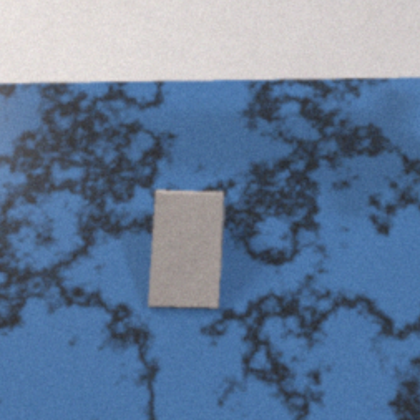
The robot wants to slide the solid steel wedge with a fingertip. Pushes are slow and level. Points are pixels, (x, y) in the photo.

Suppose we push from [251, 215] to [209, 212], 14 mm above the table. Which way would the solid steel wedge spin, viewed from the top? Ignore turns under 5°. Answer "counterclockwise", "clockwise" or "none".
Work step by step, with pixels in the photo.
In the photo, it goes mostly left.
The center of mass is at [188, 238].
The push's line passes above the center of mass.
Pushing left, above the center of mass, turns it counterclockwise.
Answer: counterclockwise
